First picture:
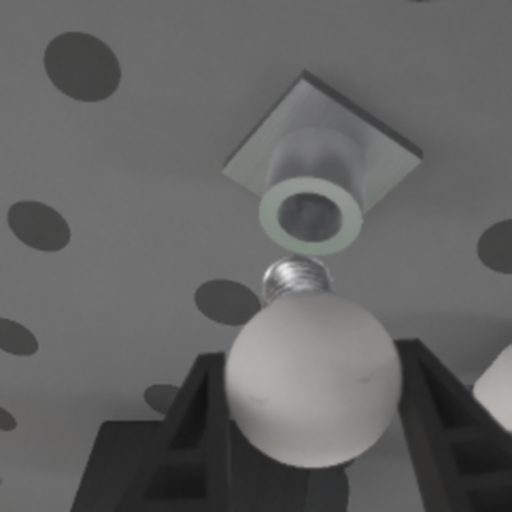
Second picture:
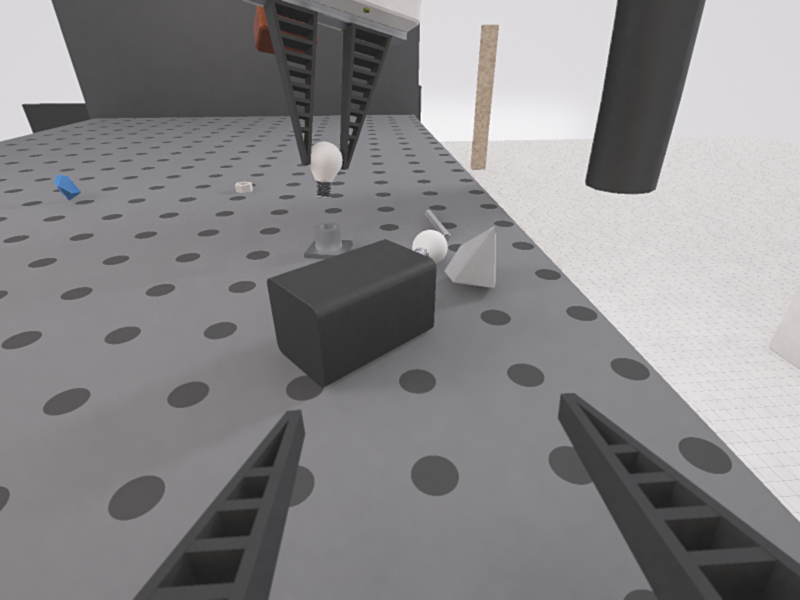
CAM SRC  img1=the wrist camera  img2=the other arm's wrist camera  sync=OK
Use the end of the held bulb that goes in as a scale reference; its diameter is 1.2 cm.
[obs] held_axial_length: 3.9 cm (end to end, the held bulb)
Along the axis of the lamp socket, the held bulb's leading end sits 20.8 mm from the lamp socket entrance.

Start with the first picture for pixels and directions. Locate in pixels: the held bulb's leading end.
(296, 282)
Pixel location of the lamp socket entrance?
(310, 218)
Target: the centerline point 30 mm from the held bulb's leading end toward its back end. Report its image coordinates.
(315, 394)
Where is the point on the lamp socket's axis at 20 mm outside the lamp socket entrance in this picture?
(296, 293)
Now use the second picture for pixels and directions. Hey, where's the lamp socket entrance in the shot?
(327, 226)
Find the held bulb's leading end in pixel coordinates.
(323, 198)
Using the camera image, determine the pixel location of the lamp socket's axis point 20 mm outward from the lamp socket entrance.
(324, 200)
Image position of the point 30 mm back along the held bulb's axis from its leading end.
(325, 155)
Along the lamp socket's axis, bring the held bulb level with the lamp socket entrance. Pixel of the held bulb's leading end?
(325, 225)
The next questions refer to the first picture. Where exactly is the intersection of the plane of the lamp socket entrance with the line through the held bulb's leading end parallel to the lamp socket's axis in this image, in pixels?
(311, 203)
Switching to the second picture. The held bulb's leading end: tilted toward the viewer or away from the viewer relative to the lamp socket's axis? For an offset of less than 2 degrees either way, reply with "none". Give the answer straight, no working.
Toward
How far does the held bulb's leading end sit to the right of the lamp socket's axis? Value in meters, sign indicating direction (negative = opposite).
-0.0009
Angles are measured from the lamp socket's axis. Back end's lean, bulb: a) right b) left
a
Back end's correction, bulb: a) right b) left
b
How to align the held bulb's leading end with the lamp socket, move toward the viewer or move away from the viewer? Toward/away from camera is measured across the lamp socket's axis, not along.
Toward
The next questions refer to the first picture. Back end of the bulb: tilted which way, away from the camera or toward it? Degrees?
Toward the camera, 16°
